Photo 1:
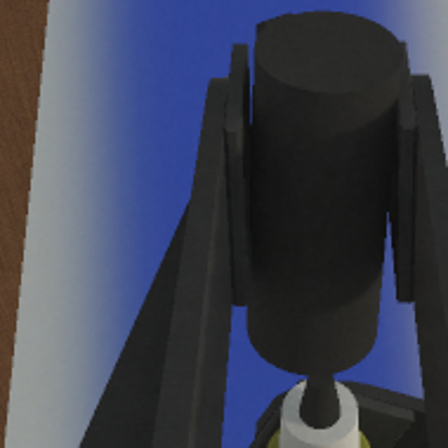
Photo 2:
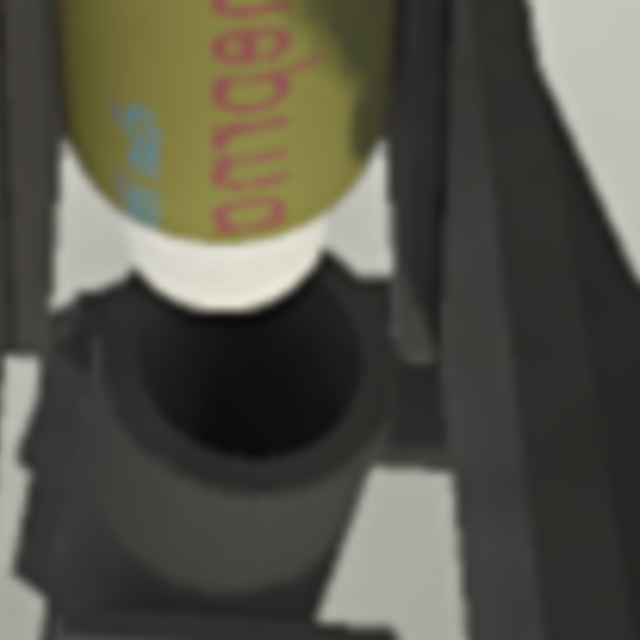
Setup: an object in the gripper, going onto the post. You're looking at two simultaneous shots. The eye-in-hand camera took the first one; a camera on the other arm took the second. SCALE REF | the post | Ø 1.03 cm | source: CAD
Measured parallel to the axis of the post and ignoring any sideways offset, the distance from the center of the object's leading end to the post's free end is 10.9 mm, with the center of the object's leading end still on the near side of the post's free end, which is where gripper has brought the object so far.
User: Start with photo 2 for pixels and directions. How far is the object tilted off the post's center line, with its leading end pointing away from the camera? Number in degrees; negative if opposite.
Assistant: 2
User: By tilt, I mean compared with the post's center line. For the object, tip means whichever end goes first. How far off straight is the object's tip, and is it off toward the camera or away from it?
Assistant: 2°, away from the camera
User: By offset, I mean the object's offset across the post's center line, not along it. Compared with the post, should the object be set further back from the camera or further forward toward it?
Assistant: Further forward
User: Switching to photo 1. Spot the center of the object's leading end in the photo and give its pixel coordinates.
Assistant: (312, 327)
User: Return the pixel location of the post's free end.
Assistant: (320, 377)
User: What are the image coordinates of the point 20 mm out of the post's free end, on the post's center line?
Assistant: (323, 264)
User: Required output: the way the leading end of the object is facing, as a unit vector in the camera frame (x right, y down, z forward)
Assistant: [-0.05, 0.87, 0.48]
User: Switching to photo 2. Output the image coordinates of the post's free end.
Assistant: (223, 277)
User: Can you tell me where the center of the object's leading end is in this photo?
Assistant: (250, 354)
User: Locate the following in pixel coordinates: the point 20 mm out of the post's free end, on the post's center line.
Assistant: (223, 453)
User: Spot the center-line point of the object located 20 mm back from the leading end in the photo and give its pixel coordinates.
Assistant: (202, 526)
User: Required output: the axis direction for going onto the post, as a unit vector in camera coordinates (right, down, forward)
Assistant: [0.00, -0.62, -0.78]
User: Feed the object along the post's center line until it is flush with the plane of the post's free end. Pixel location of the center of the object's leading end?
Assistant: (251, 253)
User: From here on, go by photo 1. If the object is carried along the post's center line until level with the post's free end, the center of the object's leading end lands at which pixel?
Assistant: (311, 386)
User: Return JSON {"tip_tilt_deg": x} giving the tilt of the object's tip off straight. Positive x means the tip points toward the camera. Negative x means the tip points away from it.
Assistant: {"tip_tilt_deg": 7}
